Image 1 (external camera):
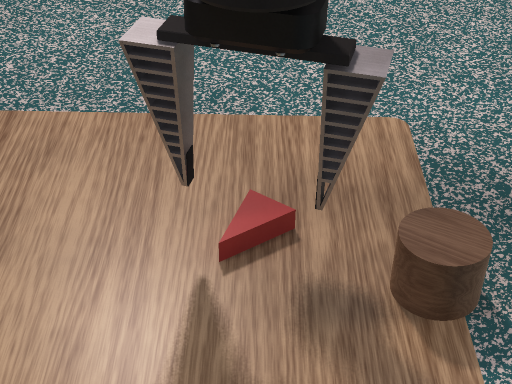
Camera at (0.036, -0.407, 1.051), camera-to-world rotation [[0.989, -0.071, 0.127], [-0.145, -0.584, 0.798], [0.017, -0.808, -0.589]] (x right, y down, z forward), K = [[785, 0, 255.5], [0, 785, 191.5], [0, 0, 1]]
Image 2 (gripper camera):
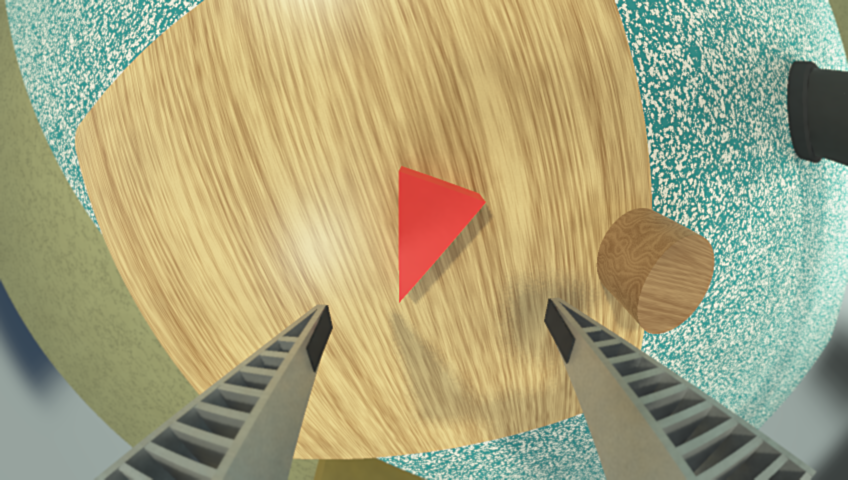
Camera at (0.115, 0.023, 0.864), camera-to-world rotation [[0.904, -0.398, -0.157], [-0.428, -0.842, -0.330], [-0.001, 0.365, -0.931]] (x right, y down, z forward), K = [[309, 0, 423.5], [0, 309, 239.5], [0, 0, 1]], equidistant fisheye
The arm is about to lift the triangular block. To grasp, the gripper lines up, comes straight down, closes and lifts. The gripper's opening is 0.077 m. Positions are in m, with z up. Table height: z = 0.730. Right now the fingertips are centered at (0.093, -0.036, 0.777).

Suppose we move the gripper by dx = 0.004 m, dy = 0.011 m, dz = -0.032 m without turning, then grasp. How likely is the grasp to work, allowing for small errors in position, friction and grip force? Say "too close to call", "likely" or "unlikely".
too close to call
